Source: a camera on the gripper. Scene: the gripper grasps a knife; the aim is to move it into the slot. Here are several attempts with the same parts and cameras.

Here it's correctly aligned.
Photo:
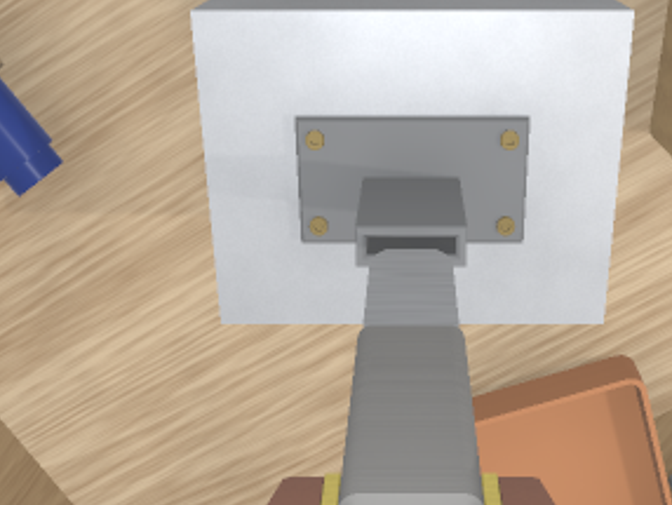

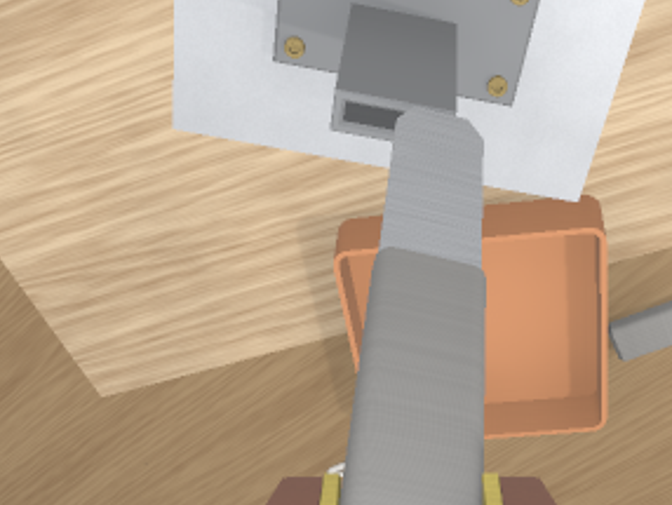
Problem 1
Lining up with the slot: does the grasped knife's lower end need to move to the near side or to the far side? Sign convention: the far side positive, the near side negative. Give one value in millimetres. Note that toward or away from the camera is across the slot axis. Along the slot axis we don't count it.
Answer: 3.0

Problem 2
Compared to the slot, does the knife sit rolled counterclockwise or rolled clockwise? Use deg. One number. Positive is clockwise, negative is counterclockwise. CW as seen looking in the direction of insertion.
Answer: 3

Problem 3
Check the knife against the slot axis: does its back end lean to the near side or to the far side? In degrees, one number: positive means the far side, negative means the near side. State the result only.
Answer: 2

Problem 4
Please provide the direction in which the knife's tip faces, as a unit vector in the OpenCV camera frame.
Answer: [0.06, -0.73, 0.68]

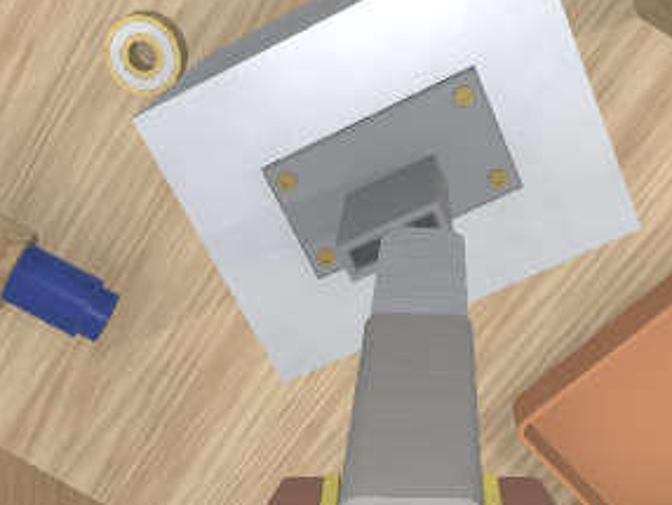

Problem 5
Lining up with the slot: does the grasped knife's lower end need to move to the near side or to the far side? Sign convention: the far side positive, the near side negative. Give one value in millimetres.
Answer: 3.5

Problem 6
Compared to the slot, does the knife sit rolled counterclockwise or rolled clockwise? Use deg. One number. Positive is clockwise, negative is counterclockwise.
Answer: 25

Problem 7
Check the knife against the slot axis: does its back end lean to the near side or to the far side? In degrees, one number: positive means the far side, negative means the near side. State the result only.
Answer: 3

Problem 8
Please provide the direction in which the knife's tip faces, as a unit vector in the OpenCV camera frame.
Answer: [0.03, -0.54, 0.84]
